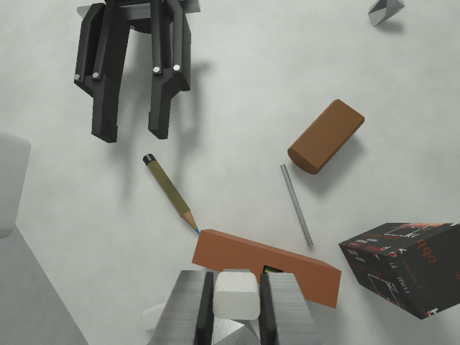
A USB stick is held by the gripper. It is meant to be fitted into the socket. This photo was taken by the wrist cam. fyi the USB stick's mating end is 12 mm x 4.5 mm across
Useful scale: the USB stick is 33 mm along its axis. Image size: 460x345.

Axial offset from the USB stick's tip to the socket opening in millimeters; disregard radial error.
Hard to tell from nearly end-on: probably 39 to 56 mm. A side view would help.
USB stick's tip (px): (236,274)
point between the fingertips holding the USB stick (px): (236,294)
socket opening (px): (272,271)

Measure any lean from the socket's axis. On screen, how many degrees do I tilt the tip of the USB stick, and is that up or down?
3°, down

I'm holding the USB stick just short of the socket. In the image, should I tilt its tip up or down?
Down
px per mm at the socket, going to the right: 1.6
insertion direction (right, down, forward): [0.10, 0.23, 0.97]

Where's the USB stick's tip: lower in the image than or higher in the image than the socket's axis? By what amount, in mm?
8 mm higher

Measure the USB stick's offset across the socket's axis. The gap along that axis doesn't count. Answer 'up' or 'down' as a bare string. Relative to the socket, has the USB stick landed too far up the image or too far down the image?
up
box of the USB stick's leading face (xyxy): [223, 268, 249, 279]

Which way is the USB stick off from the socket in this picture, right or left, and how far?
Left, 20 mm

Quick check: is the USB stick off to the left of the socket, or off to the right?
It's off to the left.
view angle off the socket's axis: 13°
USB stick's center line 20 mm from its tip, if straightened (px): (232,287)
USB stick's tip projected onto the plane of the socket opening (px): (241,258)

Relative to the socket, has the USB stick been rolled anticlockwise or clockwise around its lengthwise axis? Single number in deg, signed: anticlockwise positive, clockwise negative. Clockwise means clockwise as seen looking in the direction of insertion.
14
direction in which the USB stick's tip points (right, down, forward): [0.03, 0.18, 0.98]
